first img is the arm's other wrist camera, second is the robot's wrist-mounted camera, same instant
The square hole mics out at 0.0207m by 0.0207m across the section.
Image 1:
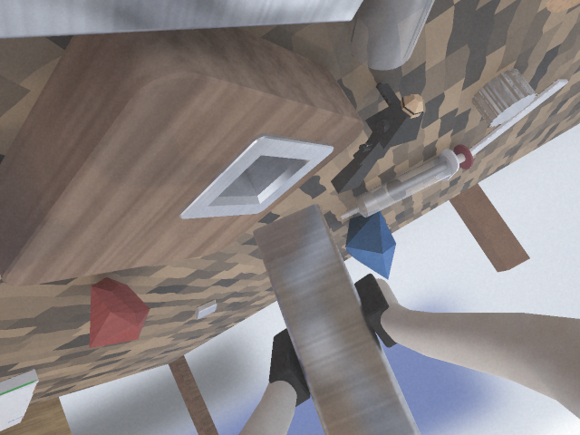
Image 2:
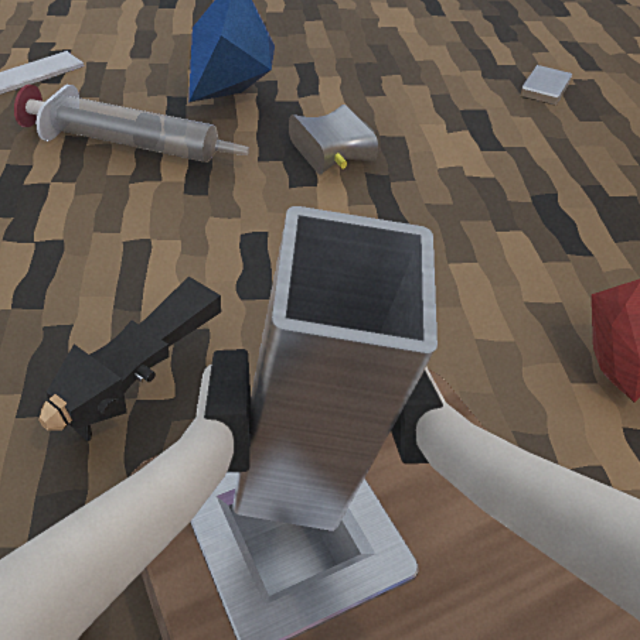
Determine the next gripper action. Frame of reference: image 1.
Tilt the held profile's tail end 6° right and 10° to the far side, pivoting on its leading end. Roll it 31° counterclockwise, as seen from its tail end. Shift the held profile 0.1 cm left and 0.1 cm to the near side. Then slide it straight in.
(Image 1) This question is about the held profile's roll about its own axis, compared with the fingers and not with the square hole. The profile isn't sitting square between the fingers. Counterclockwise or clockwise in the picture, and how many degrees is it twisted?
Clockwise, 9°
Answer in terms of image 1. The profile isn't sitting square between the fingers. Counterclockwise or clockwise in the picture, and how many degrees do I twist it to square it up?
Counterclockwise, 9°
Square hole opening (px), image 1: (260, 182)
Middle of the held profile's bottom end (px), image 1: (292, 229)
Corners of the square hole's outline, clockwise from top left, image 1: (216, 202), (260, 160), (302, 163), (260, 200)
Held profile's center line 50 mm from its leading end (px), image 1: (360, 400)
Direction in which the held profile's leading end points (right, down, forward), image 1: [-0.34, -0.84, 0.42]
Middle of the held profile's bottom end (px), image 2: (290, 470)
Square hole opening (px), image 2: (293, 524)
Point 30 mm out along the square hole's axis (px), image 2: (300, 437)
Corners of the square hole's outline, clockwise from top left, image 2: (228, 500), (314, 465), (362, 548), (269, 591)
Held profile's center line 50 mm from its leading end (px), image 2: (336, 333)
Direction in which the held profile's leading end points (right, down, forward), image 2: [-0.09, 0.65, 0.75]
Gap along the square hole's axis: 1.7 cm
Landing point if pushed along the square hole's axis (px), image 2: (287, 517)
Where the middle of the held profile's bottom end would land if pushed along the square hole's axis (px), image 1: (265, 181)
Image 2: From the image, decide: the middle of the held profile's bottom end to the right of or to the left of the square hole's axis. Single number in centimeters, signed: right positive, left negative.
-0.1
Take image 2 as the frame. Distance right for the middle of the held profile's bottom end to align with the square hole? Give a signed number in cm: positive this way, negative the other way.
0.1
